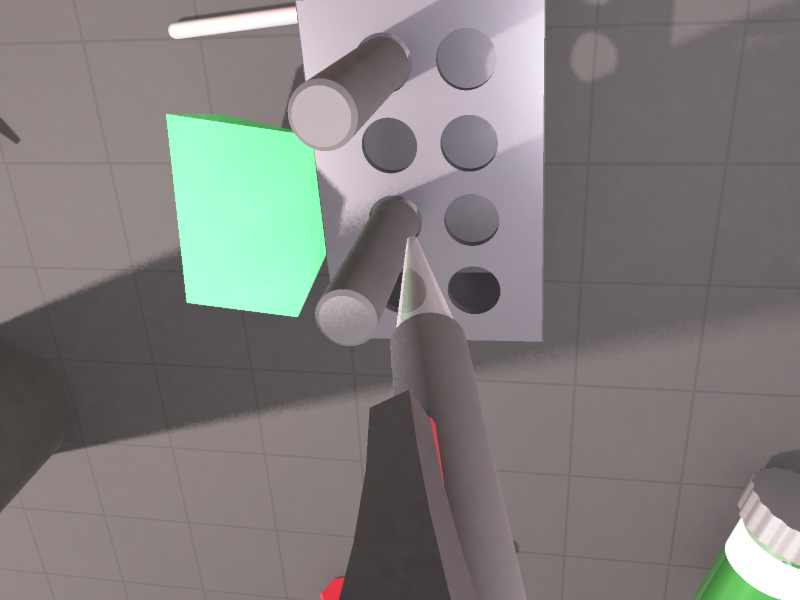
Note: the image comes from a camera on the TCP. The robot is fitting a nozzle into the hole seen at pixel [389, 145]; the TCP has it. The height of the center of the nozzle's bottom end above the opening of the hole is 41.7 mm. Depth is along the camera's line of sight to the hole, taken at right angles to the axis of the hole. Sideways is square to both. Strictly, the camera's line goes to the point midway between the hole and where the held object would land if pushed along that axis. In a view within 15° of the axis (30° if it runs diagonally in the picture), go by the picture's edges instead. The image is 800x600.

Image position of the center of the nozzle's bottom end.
x=412, y=240
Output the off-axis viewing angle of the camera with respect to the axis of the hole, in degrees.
18
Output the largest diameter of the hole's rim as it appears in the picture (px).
57
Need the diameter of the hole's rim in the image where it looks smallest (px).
54
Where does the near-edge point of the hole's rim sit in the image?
x=402, y=121
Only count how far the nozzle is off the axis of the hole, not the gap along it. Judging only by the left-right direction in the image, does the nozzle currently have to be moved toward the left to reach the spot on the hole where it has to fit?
Yes
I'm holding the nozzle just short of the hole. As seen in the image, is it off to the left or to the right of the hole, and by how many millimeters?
To the right, 15.5 mm
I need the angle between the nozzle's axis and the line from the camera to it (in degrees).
28
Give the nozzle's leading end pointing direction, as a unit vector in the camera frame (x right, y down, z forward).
[-0.06, -0.53, 0.85]
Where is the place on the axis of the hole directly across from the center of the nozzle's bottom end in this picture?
x=353, y=196
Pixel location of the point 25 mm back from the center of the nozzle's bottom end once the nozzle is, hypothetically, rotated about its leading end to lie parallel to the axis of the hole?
x=391, y=290
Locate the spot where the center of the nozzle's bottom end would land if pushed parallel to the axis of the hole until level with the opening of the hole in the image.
x=436, y=182
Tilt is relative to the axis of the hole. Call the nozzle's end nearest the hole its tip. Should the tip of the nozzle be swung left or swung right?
It should be swung right.
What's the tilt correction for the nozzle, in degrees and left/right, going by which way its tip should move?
14° right
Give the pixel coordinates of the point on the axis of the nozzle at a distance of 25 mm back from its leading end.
x=421, y=302
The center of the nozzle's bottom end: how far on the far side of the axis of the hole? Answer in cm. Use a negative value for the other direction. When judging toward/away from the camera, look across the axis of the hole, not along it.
0.22
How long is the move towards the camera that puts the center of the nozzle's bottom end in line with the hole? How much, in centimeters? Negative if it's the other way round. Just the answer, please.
0.22
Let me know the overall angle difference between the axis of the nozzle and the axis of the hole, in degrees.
14
